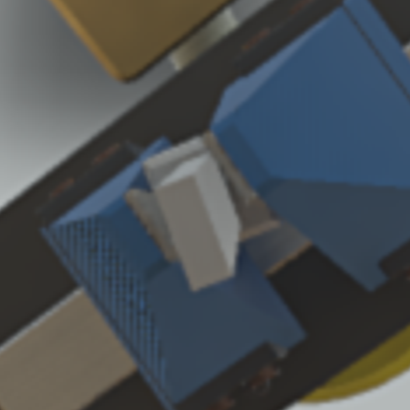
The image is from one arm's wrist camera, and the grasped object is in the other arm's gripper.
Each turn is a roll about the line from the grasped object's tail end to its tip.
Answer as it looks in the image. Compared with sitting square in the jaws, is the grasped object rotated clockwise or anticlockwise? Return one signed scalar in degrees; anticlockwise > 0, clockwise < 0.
-15
